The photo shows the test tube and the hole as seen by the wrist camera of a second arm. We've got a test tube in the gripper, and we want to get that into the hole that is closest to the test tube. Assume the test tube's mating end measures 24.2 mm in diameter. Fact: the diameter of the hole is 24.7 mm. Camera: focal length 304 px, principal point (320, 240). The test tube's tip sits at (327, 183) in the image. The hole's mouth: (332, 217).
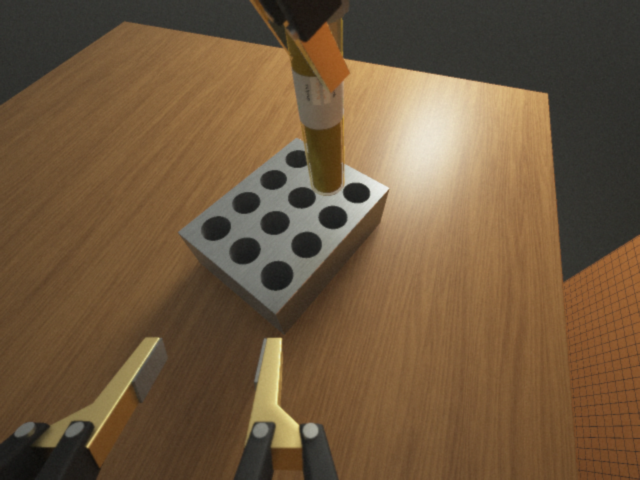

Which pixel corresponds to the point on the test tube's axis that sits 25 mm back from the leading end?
(325, 157)
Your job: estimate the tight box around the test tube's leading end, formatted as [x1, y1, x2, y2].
[312, 171, 343, 195]
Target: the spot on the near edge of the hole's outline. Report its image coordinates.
(332, 229)
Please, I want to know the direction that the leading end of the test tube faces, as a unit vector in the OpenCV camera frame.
[0.08, 0.50, 0.86]
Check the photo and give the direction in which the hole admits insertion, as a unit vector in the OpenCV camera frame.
[0.01, 0.53, 0.85]
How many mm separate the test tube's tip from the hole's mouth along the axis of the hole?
44.6 mm
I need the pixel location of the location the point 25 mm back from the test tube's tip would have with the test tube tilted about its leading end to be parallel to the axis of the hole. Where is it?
(328, 156)
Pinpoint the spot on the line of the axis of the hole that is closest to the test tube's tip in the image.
(334, 179)
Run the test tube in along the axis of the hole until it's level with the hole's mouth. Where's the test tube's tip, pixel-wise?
(327, 220)
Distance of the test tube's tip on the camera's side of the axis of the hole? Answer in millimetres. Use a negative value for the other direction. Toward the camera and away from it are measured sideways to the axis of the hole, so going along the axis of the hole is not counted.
3.5
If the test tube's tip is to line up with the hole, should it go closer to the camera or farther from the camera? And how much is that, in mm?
3.5 mm farther
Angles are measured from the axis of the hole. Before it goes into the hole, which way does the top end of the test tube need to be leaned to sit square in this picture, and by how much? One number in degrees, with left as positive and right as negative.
-4°
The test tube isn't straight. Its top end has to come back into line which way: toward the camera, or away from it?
away
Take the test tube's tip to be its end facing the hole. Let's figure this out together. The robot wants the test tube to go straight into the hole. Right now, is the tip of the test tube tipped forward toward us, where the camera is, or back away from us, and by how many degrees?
Back away from us, 3 degrees.
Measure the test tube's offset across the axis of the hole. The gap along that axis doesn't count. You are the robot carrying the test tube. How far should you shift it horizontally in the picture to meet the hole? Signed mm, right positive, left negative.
+4.8 mm
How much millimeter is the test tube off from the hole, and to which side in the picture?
4.8 mm to the left
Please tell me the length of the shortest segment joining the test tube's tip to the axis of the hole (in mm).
6.0
